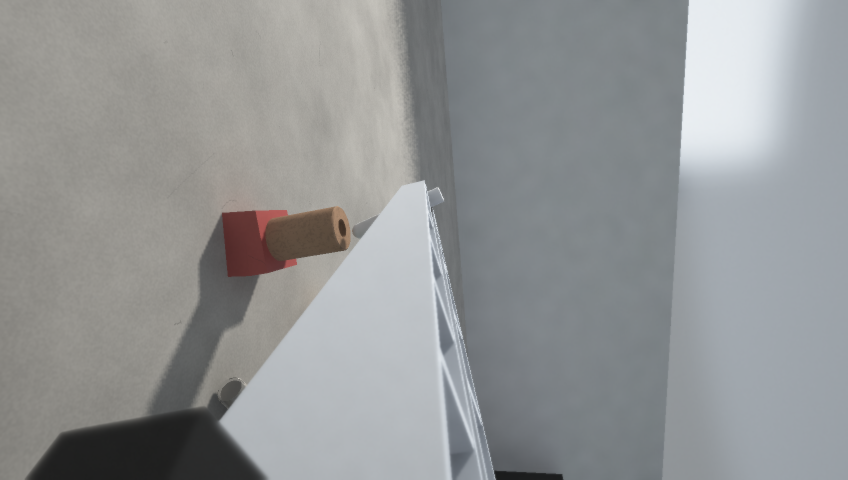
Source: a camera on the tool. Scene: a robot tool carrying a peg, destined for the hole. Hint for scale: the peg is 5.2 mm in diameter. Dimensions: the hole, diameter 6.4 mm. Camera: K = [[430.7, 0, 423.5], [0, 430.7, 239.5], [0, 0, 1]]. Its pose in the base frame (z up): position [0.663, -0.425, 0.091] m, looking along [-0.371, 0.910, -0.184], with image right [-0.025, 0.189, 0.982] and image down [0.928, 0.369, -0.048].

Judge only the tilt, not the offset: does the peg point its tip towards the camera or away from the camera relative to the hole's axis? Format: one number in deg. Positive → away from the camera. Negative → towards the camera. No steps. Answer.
-5
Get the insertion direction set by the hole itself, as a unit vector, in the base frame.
[0.10, 0.05, -0.99]
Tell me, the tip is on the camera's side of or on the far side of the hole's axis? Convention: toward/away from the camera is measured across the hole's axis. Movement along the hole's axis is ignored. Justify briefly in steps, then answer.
Tip at [353, 233], hole at [342, 228]
Gap along the axis ≈ 2.7 mm
Pushed straight in, it lands at [345, 235]
Its miss has a component of 2.0 px away from the camera
Scale that way ≈ 1.09 px/mm
Offset = 2.0 / 1.09 = 1.8 mm
Answer: Far side
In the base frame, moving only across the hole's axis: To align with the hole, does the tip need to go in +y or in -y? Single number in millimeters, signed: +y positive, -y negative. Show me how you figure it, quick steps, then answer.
Move down in the image ≈ -2.5 mm, along [0.89, 0.44, 0.11]
Move away from the camera ≈ -1.9 mm, along [-0.44, 0.90, 0.00]
y: -2.5 × 0.44 + -1.9 × 0.9 = -2.8 mm
Answer: -2.8
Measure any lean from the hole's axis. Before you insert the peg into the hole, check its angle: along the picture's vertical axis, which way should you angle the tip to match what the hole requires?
Up
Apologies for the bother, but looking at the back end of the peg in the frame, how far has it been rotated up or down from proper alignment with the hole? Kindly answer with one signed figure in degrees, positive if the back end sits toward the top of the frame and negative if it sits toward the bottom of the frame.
+14°
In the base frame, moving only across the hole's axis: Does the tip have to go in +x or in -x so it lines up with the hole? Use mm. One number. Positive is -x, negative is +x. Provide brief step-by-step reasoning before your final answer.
Move down in the image ≈ -2.5 mm, along [0.89, 0.44, 0.11]
Move away from the camera ≈ -1.9 mm, along [-0.44, 0.90, 0.00]
x: -2.5 × 0.89 + -1.9 × -0.44 = -1.4 mm
Answer: 1.4
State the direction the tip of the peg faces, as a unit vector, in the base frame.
[0.35, 0.09, -0.93]
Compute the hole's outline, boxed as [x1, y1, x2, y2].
[338, 218, 346, 237]
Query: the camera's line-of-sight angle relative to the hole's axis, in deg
69°
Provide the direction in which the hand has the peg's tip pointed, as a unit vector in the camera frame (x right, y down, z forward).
[-0.91, 0.40, 0.12]
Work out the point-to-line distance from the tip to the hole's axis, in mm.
3.1 mm
